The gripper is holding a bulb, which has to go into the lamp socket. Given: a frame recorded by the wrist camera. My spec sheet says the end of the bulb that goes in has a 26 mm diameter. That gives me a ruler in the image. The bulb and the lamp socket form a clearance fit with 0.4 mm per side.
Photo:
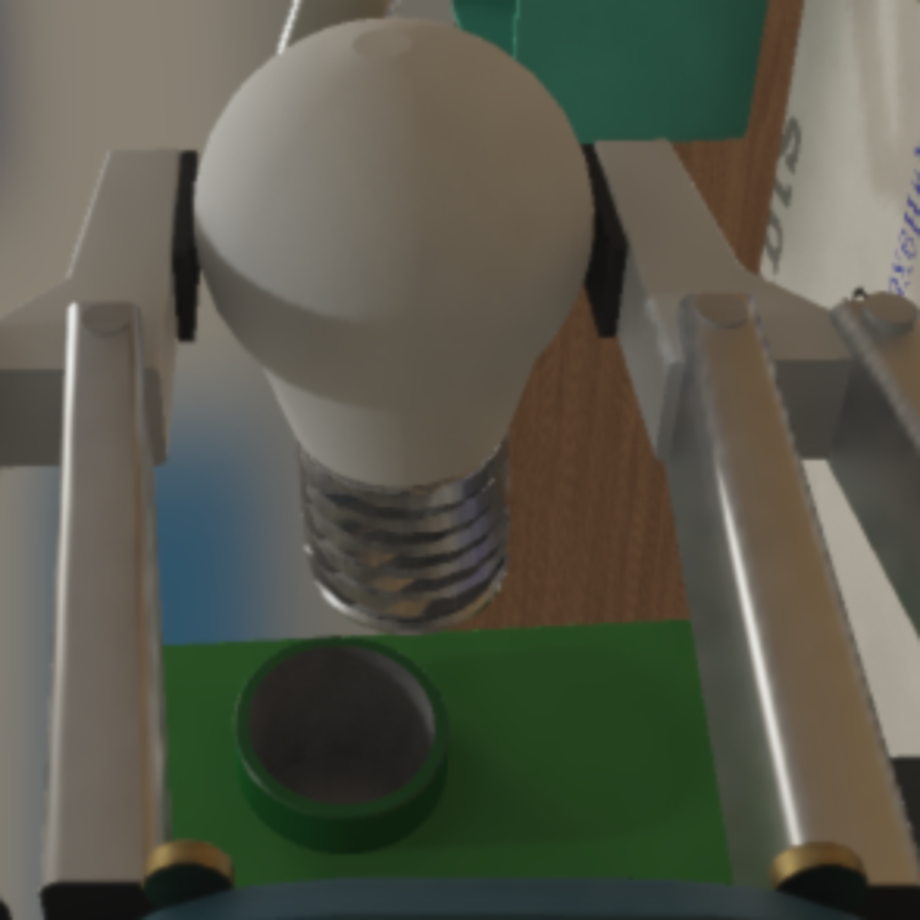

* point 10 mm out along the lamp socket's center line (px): (340, 675)
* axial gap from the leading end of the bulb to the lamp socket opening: 37.6 mm
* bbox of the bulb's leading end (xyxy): [316, 492, 500, 633]
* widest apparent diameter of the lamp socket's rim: 186 px
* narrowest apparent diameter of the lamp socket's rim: 158 px

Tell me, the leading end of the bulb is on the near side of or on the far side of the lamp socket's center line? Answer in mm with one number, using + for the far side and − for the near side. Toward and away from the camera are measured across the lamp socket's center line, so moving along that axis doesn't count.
-3.6

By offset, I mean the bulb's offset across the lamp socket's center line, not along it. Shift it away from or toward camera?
Away

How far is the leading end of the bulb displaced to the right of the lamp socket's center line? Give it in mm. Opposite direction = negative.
8.6

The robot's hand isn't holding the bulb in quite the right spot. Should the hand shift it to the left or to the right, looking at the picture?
It should shift it to the left.

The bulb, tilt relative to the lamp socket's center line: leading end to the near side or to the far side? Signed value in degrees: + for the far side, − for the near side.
0
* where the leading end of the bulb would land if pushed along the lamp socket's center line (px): (400, 746)
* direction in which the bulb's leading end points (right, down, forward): [0.10, 0.84, 0.53]
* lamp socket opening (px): (340, 720)

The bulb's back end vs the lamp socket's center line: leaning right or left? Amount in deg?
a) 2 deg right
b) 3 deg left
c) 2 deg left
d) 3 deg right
b
